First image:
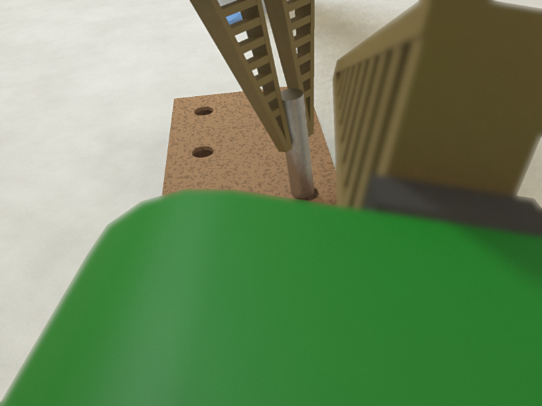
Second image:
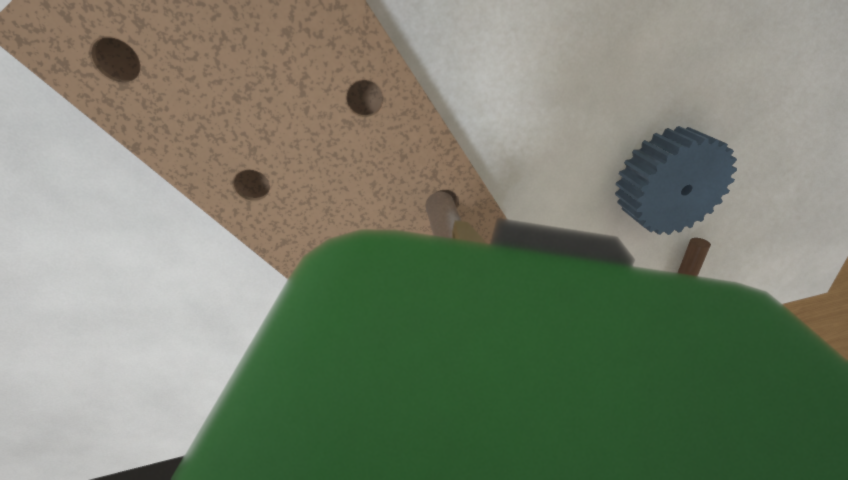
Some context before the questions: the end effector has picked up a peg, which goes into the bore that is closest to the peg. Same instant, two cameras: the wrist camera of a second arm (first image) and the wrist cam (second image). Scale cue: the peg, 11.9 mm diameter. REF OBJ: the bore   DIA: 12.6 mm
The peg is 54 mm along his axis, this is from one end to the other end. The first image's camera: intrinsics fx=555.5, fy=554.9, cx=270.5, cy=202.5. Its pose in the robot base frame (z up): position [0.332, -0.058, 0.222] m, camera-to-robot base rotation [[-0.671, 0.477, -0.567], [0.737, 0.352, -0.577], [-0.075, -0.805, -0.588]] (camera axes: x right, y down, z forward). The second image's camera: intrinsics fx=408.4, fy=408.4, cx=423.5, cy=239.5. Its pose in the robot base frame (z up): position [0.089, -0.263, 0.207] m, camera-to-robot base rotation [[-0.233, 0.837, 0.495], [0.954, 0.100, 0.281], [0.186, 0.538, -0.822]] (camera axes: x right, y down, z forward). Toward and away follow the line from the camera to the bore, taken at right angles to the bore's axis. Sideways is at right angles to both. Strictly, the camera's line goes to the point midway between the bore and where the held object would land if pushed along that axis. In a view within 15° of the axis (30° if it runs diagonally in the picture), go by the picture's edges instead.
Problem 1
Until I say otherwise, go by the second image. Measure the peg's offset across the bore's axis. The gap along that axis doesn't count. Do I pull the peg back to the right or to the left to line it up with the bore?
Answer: right
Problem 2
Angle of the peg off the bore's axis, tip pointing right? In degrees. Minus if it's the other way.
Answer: 3
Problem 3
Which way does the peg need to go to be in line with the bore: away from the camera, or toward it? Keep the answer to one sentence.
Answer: It needs to go away from the camera.
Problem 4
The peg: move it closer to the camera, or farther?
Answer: Farther
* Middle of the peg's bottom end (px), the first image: [302, 191]
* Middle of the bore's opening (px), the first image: [305, 193]
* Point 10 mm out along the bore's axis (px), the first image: [305, 176]
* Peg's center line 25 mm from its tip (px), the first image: [297, 149]
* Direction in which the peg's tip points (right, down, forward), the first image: [0.14, 0.79, 0.60]
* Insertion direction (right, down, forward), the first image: [0.08, 0.81, 0.59]
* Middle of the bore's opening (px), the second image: [443, 203]
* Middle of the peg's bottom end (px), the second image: [439, 204]
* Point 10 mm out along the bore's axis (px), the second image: [449, 215]
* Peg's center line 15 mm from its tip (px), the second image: [446, 223]
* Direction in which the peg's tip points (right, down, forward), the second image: [-0.14, -0.58, 0.80]
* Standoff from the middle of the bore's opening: 1 mm
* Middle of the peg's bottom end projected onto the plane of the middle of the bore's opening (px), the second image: [439, 203]
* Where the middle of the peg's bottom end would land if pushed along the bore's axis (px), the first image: [302, 192]
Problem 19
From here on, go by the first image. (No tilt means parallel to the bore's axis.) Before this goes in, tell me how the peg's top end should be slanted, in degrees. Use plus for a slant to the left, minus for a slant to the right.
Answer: -4°
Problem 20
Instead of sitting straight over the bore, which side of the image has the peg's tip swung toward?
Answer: Right
